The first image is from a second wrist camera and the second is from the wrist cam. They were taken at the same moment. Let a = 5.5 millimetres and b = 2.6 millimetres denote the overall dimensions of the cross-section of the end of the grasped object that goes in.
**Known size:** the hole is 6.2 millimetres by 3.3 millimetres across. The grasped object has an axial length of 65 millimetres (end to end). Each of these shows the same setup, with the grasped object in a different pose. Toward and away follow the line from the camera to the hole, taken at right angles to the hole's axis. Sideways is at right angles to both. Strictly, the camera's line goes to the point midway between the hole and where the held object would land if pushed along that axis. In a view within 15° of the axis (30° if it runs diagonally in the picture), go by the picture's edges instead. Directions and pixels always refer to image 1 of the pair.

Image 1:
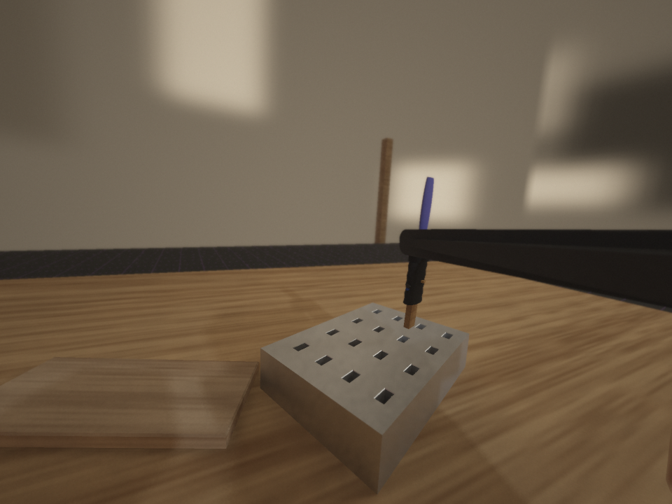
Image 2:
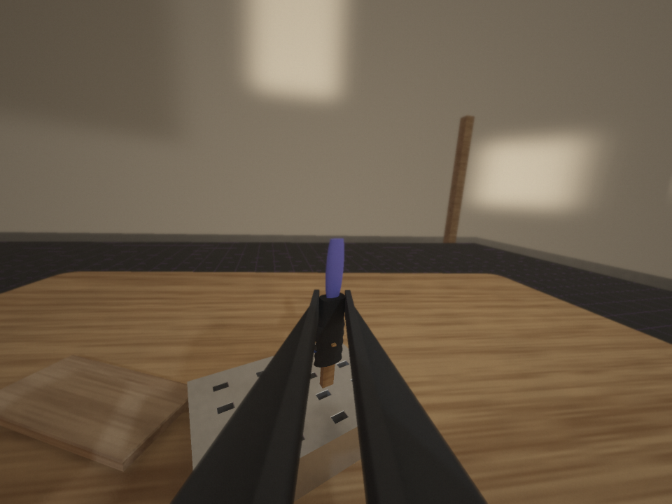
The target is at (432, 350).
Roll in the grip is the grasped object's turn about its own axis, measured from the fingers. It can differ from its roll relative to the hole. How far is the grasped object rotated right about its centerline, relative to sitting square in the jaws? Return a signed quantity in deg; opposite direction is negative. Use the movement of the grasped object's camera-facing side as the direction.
+30
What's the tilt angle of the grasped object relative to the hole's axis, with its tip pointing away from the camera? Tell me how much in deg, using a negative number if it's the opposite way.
+2
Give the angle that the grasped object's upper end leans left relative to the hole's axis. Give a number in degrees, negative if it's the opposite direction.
-3
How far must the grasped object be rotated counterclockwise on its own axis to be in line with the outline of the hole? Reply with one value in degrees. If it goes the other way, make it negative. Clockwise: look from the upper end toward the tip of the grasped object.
+2
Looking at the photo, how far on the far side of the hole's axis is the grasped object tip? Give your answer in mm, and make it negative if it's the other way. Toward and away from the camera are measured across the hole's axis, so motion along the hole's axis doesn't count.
+4
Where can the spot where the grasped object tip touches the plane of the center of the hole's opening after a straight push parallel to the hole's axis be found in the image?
(407, 340)
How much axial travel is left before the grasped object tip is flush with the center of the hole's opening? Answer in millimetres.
7 mm

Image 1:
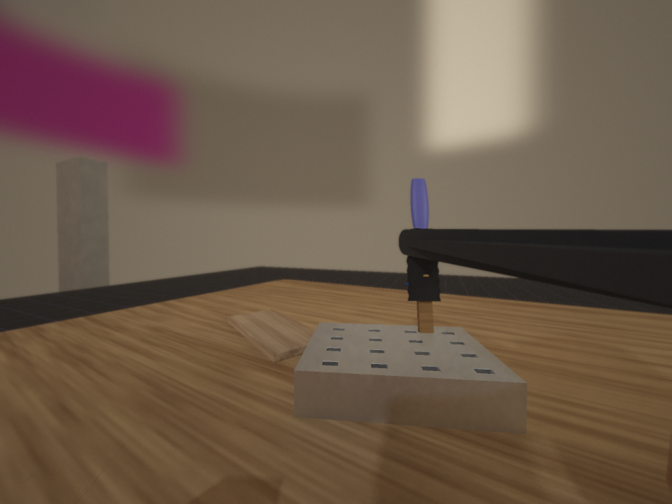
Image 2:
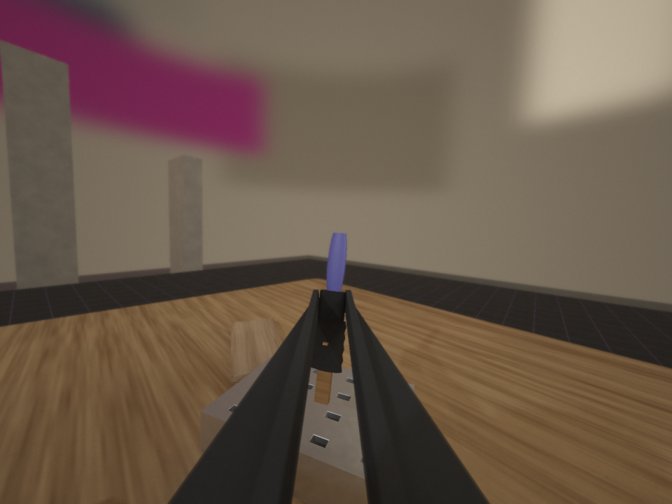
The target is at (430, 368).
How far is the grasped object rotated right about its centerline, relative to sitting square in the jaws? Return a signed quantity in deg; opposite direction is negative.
-17
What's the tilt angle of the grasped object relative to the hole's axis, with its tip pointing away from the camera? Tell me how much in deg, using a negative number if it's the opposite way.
-12
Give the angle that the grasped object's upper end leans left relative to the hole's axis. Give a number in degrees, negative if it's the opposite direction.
+3
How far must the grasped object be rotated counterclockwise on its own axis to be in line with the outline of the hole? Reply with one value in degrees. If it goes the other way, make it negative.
-4
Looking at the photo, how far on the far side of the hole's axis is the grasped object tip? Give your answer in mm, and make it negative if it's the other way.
+3
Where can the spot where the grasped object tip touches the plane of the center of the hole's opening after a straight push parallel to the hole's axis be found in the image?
(425, 363)
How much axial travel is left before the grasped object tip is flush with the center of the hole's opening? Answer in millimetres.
12 mm

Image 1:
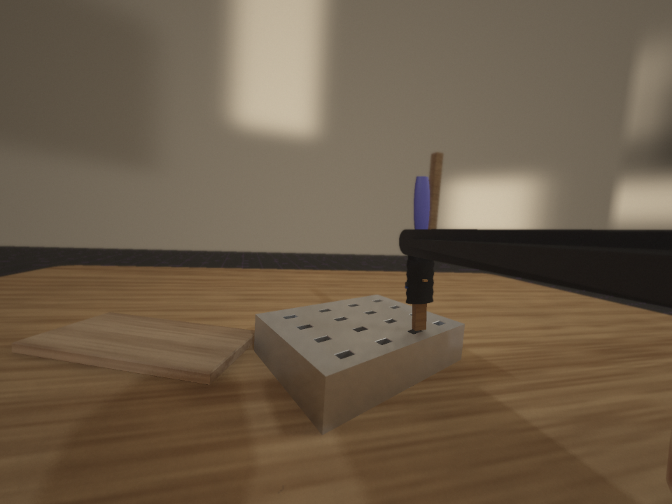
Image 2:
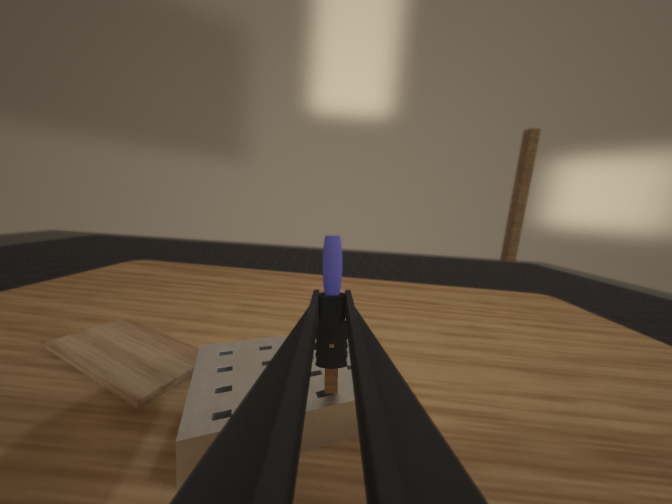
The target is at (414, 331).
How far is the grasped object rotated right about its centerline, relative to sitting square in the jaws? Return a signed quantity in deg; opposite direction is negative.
0
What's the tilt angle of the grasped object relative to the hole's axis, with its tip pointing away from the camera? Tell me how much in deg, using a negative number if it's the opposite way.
+1
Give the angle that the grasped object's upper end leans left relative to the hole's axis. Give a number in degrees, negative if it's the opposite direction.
+4
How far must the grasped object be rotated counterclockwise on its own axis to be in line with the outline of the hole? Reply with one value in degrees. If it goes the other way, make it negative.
+21
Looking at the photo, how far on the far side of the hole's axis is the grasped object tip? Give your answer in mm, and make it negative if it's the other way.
+2
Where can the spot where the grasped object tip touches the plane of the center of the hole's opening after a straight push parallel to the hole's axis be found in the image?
(419, 329)
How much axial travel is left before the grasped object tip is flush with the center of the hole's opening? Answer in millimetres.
0 mm

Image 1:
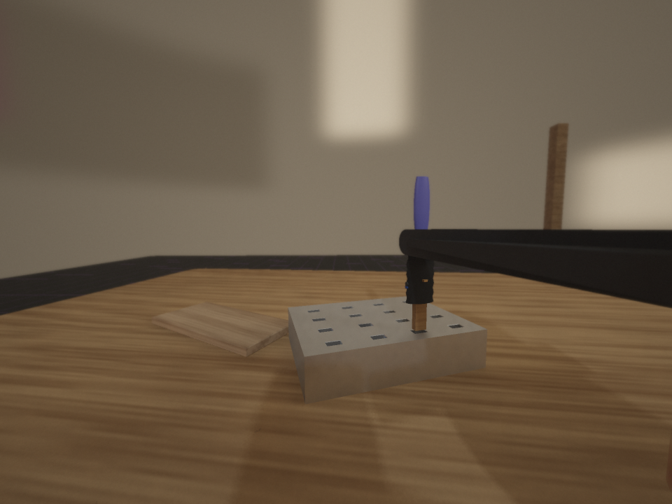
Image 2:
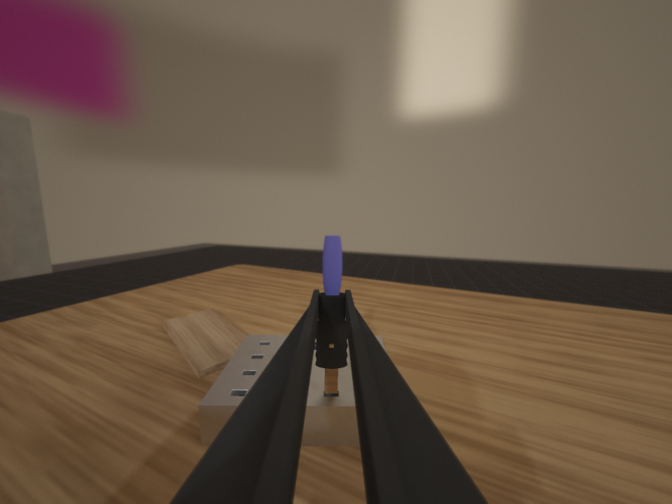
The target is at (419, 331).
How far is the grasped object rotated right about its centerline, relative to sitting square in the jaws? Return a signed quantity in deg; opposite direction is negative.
0
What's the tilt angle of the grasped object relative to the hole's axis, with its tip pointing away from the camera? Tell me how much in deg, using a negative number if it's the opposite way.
0
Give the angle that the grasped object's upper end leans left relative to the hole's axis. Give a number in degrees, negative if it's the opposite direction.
0
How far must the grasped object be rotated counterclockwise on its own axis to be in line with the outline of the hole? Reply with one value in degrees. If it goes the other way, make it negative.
0
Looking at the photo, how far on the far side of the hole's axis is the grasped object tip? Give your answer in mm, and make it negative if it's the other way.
0
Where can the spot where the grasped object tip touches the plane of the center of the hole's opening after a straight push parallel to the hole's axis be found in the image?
(419, 331)
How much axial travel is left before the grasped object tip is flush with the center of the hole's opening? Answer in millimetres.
1 mm
